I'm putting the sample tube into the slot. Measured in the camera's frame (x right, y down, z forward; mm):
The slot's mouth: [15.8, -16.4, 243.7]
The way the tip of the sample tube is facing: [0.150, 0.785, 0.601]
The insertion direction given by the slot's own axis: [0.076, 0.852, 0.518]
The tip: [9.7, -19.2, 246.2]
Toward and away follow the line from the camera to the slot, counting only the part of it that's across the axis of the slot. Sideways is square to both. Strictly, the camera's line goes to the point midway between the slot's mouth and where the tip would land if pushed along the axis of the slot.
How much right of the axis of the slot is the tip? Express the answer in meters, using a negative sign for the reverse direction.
-0.0061
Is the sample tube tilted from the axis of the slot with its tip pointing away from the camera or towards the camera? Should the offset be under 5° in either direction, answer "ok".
away
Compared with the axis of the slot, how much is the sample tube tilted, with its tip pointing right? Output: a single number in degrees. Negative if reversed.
4
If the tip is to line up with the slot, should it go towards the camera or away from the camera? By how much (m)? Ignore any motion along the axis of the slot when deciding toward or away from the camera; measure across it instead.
towards, 0.0035 m
